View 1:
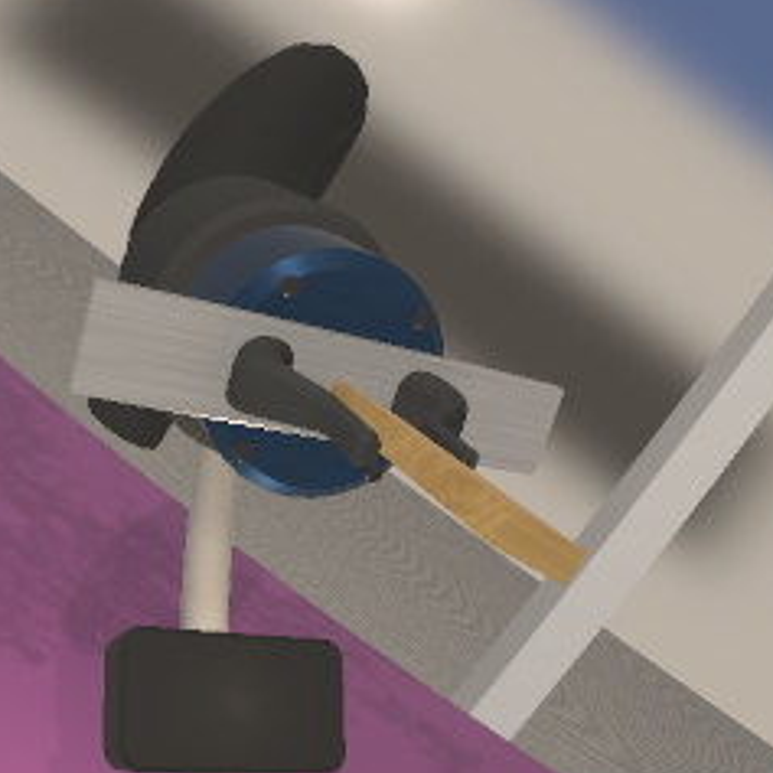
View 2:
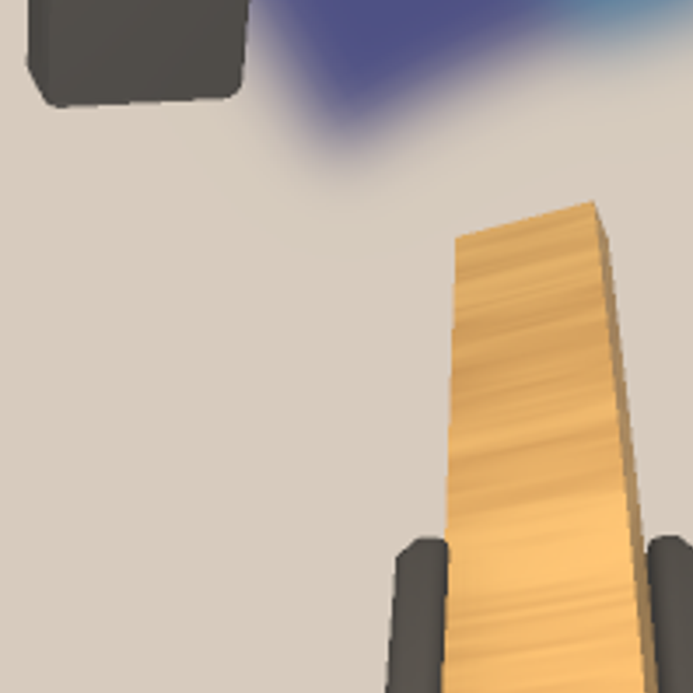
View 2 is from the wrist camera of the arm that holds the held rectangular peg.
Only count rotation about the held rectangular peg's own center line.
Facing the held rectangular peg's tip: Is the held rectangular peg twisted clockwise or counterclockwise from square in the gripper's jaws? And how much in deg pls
Clockwise, 18°
